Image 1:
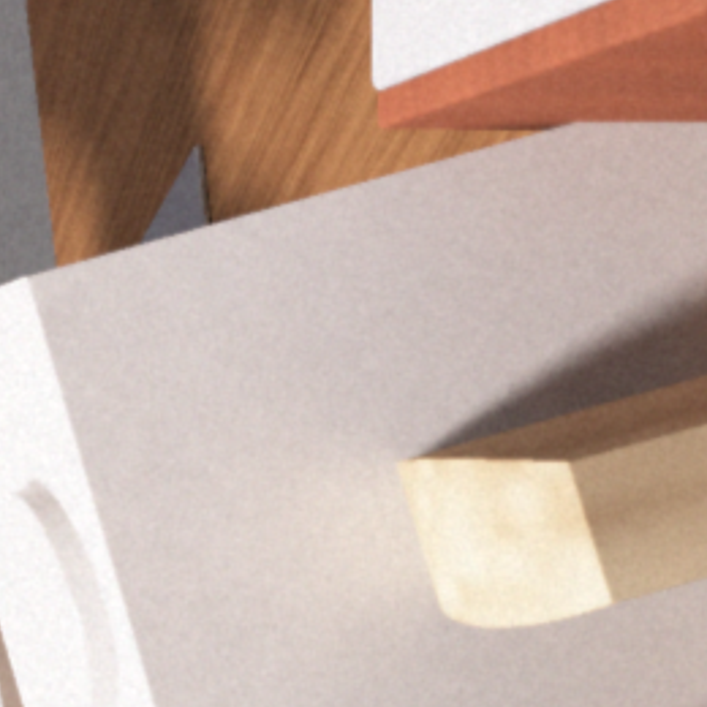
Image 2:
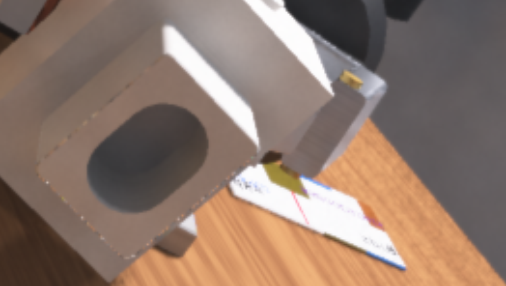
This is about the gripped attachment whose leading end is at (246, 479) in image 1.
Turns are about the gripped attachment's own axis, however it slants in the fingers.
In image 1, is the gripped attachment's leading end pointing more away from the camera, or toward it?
away
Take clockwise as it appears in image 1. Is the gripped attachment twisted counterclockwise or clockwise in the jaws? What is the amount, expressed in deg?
counterclockwise, 16.0°
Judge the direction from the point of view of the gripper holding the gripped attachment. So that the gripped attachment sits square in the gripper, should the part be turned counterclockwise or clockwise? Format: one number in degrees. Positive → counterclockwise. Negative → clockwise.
-16.0
